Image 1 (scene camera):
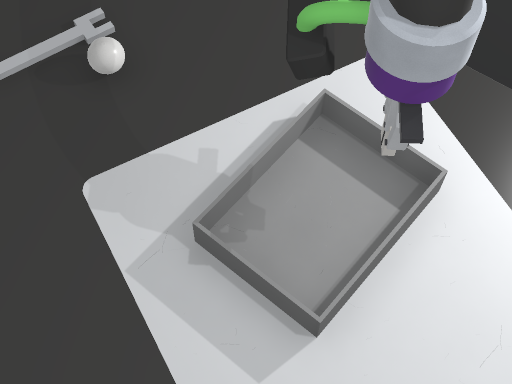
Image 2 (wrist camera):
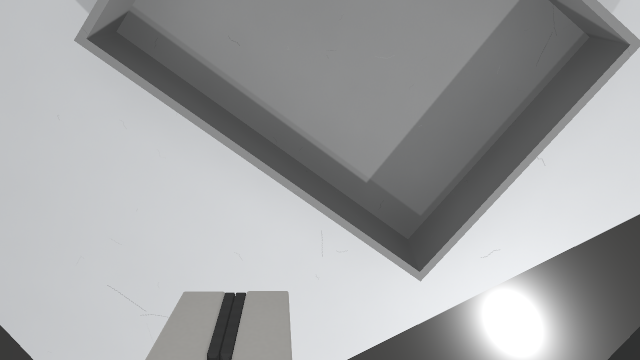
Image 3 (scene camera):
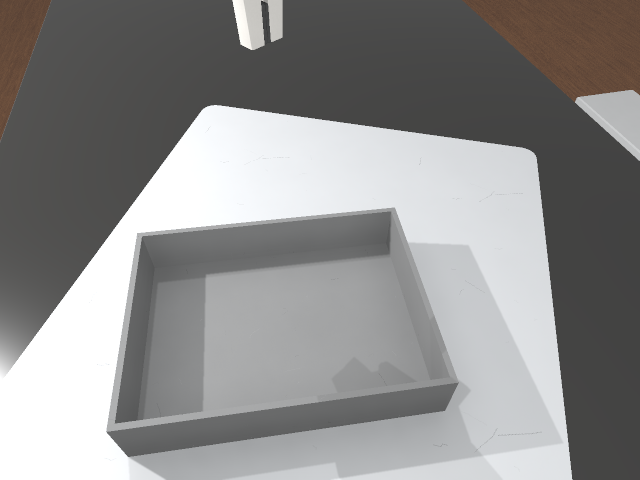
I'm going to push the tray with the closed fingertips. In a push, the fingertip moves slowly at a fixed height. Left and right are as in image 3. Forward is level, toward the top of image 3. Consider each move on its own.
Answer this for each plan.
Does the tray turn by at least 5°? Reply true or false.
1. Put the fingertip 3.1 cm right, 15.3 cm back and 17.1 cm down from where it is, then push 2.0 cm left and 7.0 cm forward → false
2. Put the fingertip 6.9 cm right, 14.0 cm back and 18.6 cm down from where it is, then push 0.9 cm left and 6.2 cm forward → true
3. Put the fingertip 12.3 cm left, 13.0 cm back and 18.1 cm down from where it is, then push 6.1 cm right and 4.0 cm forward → false
